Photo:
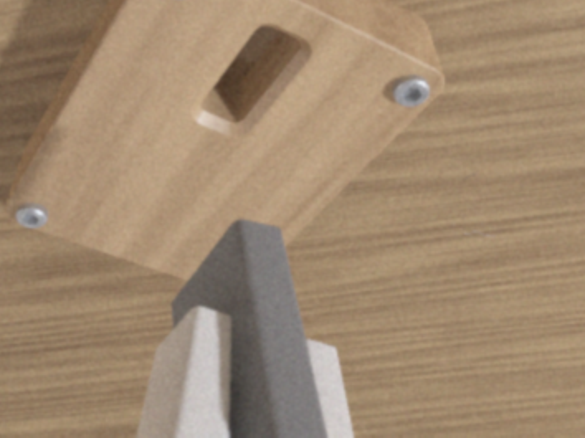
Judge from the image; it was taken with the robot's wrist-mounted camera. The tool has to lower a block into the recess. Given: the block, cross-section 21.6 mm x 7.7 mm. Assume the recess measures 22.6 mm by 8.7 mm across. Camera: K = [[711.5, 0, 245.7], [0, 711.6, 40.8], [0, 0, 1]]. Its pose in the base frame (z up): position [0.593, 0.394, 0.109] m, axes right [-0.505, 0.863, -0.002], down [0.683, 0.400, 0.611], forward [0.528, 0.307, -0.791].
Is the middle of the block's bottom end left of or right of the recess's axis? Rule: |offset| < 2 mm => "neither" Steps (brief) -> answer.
Leading end at (224, 267), recess at (249, 83)
Gap along the axis ≈ 32.5 mm
Pushed straight in, it lands at (228, 110)
Its miss has a component of 20.0 px left
Scale that way ≈ 5.66 px/mm
Offset = 20.0 / 5.66 = 3.5 mm
So: left
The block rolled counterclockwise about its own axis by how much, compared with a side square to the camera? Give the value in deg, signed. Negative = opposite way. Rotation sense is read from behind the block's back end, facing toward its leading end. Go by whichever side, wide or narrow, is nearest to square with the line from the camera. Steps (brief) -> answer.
Across its leading end, its midline runs from (199, 262) to (247, 271)
Square to the camera, that would run from (197, 271) to (250, 262)
So it's rolled about 32° clockwise
So: -32
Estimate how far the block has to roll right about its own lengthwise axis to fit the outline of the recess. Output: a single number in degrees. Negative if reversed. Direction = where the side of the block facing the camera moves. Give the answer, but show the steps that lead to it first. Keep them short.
Across its leading end, its midline runs from (199, 262) to (247, 271)
Matched to the recess, that would run from (200, 261) to (247, 271)
So it's rolled about 2° left
So: +2
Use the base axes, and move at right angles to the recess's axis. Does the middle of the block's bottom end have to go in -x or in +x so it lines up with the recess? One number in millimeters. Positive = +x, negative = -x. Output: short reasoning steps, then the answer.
Move right ≈ 3.5 mm, along [-0.49, 0.87, 0.00]
Move away from the camera ≈ -6.5 mm, along [0.87, 0.49, 0.00]
x: 3.5 × -0.49 + -6.5 × 0.87 = -7.4 mm
So: -7.4
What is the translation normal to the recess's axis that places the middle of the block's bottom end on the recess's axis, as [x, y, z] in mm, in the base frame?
[-7.4, -0.1, 0.0]
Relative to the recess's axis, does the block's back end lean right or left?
right
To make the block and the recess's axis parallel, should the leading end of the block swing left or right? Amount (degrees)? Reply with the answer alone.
right, 9 deg
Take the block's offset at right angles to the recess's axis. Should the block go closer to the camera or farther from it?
Closer
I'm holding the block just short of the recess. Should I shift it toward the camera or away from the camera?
I should shift it toward the camera.
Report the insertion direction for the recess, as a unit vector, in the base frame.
[0.00, 0.00, -1.00]
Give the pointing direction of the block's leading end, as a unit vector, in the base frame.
[0.07, -0.13, -0.99]
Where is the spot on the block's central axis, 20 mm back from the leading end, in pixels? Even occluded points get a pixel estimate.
(244, 408)
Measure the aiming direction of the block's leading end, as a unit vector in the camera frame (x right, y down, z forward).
[-0.15, -0.61, 0.78]
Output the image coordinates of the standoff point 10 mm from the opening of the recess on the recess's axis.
(249, 123)
